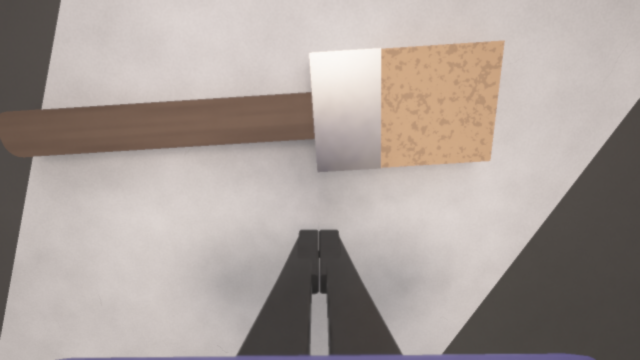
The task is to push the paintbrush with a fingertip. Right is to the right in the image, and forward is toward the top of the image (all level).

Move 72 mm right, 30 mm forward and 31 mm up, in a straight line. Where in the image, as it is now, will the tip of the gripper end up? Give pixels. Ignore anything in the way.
(540, 202)

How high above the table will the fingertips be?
39 mm

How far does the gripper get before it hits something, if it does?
All the way
